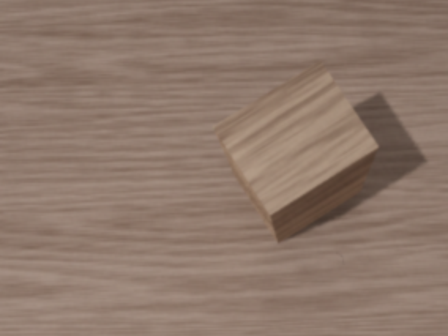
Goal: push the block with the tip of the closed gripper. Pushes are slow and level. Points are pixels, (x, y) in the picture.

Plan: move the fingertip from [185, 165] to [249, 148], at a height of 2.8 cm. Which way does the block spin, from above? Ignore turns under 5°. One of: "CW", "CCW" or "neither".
CW
